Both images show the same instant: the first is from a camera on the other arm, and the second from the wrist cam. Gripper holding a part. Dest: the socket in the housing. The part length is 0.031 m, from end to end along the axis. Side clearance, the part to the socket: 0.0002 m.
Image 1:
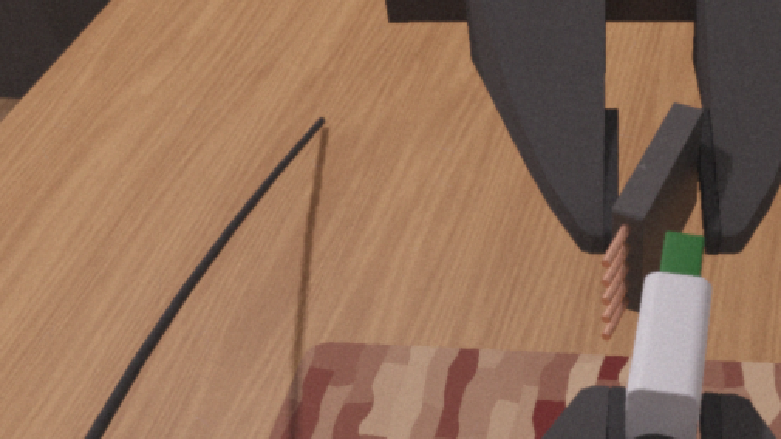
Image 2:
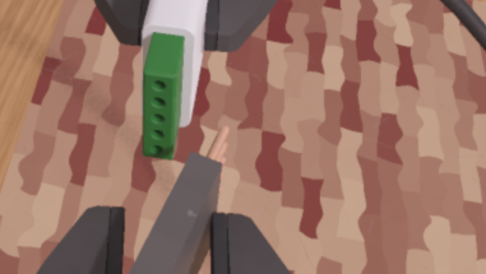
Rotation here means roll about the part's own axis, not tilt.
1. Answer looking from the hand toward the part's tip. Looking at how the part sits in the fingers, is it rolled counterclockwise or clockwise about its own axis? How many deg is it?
counterclockwise, 0.4°

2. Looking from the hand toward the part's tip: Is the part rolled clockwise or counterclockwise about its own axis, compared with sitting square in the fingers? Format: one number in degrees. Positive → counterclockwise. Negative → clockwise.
0.4
